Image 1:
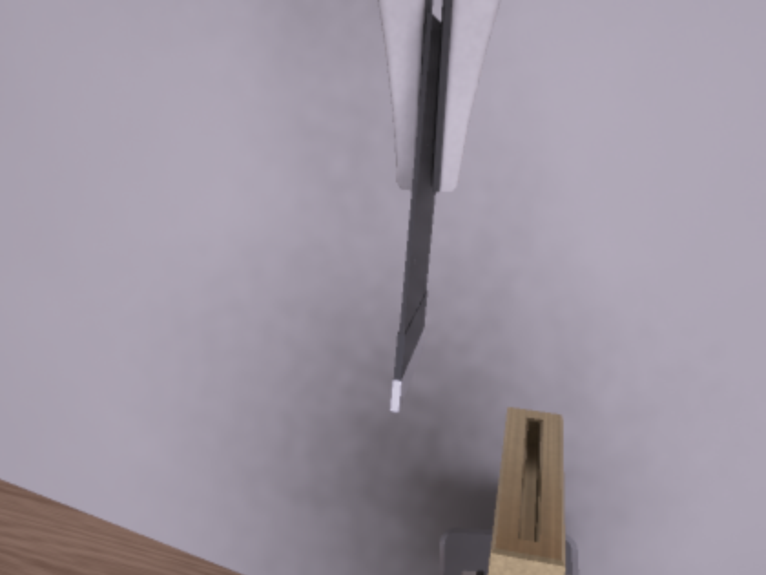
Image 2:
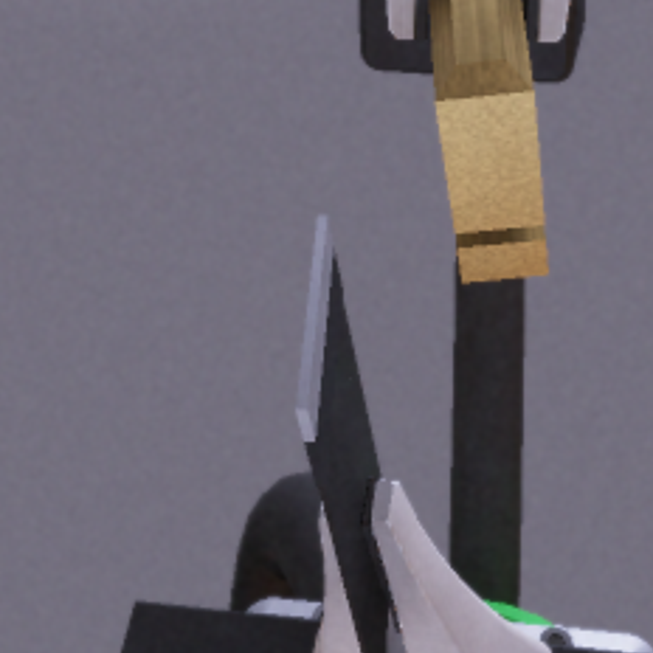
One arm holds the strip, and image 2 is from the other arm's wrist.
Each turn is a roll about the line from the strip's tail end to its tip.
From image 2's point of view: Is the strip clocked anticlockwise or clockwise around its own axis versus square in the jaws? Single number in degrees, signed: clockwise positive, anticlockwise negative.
-8

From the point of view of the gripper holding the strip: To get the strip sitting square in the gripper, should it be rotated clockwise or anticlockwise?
anticlockwise

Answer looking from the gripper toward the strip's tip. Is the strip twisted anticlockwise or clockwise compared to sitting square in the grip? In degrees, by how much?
clockwise, 8 deg

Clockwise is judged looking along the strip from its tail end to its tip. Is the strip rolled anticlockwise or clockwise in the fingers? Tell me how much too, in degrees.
clockwise, 8 deg
